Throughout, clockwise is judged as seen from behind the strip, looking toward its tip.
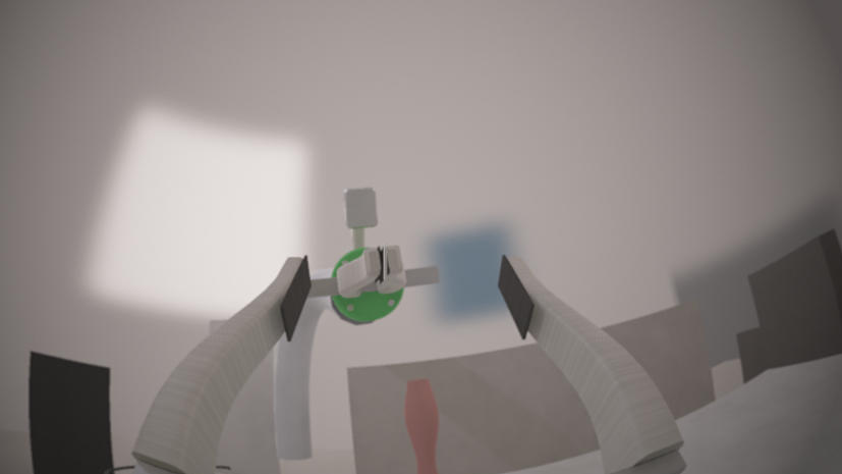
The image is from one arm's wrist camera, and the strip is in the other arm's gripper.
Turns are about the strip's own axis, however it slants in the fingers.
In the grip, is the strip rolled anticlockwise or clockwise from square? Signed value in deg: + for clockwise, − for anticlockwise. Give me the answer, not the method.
-7
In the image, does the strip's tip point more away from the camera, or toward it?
toward
